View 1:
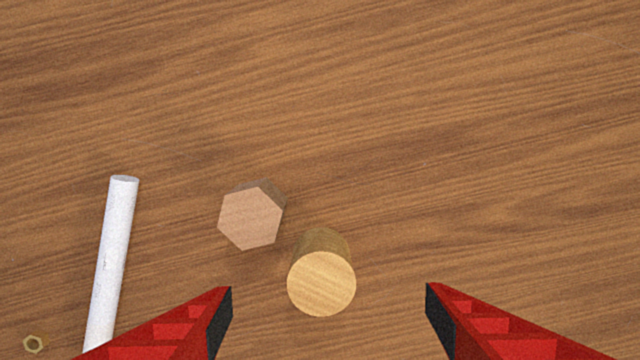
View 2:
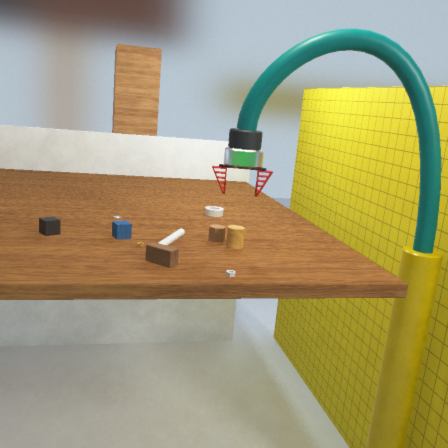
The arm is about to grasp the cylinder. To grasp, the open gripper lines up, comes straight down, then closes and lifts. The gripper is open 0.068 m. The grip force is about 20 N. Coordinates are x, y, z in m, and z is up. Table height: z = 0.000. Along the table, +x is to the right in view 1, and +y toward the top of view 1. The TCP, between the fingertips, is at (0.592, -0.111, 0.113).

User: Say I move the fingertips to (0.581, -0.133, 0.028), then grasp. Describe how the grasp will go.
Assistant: It's held firmly, and lifts cleanly.

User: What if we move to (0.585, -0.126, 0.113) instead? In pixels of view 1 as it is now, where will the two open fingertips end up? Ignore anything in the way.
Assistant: (214, 339) and (403, 336)

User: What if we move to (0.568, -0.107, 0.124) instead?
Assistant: (146, 305) and (358, 301)

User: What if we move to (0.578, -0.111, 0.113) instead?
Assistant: (190, 301) and (382, 297)
